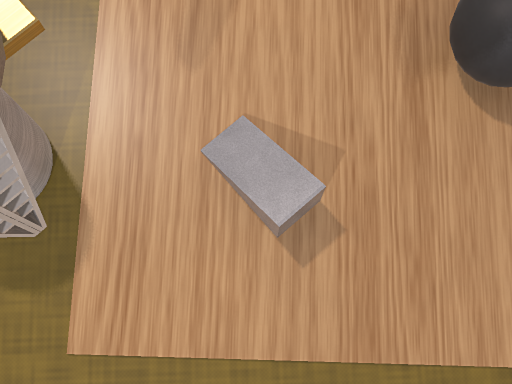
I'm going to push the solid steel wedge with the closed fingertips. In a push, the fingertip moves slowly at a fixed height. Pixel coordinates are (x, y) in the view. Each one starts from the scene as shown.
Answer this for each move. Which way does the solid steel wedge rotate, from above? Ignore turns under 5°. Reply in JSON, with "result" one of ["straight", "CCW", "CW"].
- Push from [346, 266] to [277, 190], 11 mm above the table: {"result": "straight"}
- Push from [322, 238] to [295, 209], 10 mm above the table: {"result": "straight"}
